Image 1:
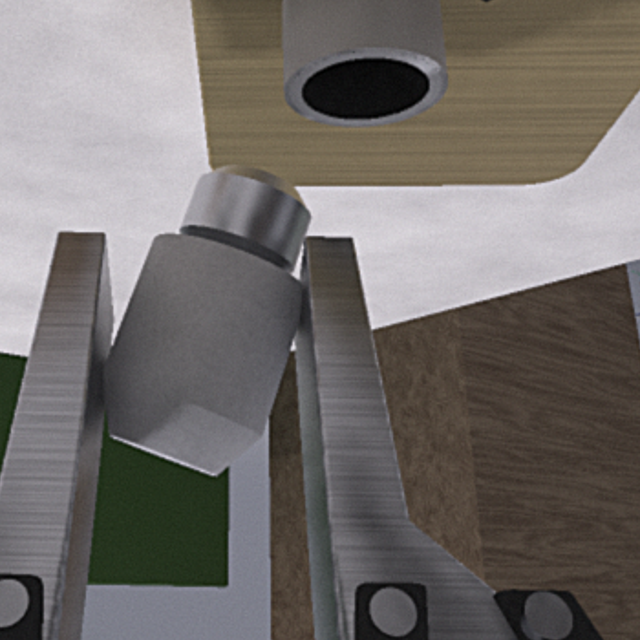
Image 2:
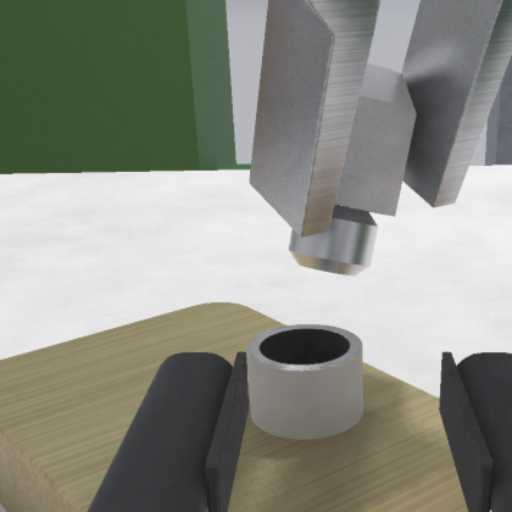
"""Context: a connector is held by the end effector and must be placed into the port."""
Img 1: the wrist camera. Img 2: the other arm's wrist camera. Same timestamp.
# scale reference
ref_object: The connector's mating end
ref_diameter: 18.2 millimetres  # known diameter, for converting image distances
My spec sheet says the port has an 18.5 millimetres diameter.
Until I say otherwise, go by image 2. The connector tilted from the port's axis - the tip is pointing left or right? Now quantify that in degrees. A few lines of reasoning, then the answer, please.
Tip at (327, 270)
30 mm back along its center line: (354, 130)
If it were straight, that would be at (323, 129)
The difference has a component of 31.6 px right
At about 4.83 px/mm, that's 31.6 / 4.83 = 6.5 mm
Its tail end leans asin(6.5 / 30) = 13° that way, so its tip points left
Answer: Left, 13°
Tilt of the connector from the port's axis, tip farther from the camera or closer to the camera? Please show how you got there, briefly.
If it were straight, the connector would be seen about 71° from end-on
It's seen about 86° from end-on
Its tail end leans 86 - 71 = 15° farther from the camera, so its tip points closer to the camera
Answer: Closer
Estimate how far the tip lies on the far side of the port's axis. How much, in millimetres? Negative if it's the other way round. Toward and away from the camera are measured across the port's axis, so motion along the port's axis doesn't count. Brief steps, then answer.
Image 2: tip at (327, 270), port at (304, 346)
Image 1: tip at (259, 184), port at (364, 90)
Let g be the gap along the axis, d the offset away from image 2's camera, and s the offset to the right in image 2
s ≈ 5.1 mm
In image 2 it looks 16.3 mm out along the axis: 0.92 g + 0.4 d - 0.01 s = 16.3
In image 1 it looks -16.7 mm across the axis (right is positive): -0.71 d - 0.7 s = -16.7
Solving: g = 9.7 mm, d = 18.5 mm
Answer: 18.5
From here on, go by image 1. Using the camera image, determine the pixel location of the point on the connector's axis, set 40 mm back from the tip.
(169, 438)
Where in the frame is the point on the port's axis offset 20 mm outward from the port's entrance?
(372, 218)
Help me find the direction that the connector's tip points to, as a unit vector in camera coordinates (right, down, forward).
[0.34, -0.89, 0.30]
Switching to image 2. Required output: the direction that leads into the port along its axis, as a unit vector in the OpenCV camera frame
[0.02, 0.91, 0.42]
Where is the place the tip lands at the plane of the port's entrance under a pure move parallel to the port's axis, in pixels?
(328, 312)
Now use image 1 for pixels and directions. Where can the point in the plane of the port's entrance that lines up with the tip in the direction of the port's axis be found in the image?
(259, 127)
